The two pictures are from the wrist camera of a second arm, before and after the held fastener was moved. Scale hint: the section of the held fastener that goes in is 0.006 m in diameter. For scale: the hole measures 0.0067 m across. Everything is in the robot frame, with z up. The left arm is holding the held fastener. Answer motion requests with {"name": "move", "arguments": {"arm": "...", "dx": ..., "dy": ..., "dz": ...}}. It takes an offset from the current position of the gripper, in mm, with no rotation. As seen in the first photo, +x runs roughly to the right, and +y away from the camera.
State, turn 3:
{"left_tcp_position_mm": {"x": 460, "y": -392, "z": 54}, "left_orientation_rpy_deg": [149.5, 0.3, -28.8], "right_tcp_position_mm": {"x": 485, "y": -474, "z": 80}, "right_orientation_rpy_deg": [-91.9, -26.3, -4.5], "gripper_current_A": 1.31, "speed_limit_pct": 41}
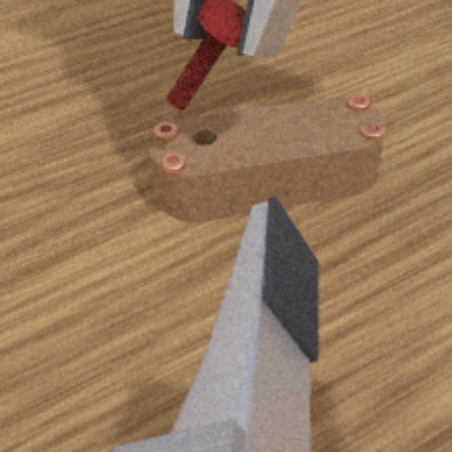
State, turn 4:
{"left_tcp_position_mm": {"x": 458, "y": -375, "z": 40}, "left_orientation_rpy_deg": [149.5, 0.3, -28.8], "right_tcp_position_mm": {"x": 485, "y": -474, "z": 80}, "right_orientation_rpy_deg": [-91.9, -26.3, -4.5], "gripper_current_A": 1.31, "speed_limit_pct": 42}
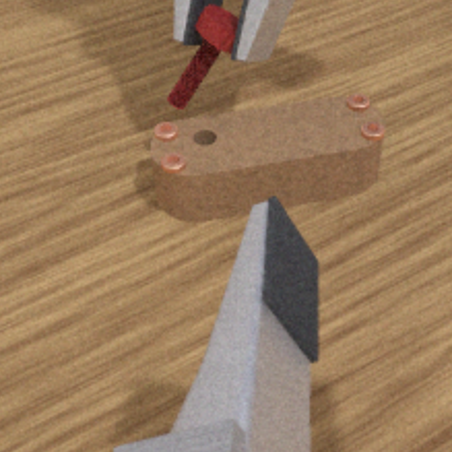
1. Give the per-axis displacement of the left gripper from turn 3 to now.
{"x": -2, "y": 17, "z": -14}
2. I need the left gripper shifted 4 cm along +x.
{"name": "move", "arguments": {"arm": "left", "dx": 40, "dy": 0, "dz": 0}}
